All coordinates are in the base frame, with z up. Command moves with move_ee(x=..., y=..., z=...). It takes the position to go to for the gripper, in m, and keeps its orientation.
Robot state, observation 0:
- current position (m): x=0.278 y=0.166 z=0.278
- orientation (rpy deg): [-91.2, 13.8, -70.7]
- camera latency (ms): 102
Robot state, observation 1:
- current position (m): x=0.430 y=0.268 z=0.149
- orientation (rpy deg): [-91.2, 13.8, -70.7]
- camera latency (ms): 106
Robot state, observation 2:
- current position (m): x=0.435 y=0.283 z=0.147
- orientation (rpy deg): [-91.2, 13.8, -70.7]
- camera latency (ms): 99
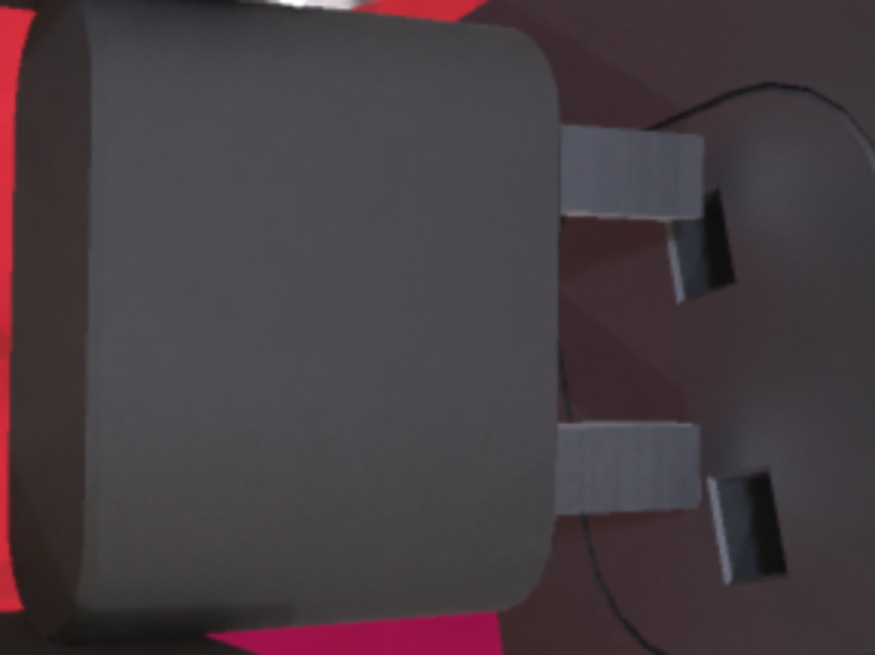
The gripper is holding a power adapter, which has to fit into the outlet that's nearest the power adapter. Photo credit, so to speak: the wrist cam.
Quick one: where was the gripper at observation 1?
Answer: x=0.430 y=0.268 z=0.149
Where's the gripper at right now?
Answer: x=0.435 y=0.283 z=0.147
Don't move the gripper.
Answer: move_ee(x=0.435, y=0.283, z=0.147)
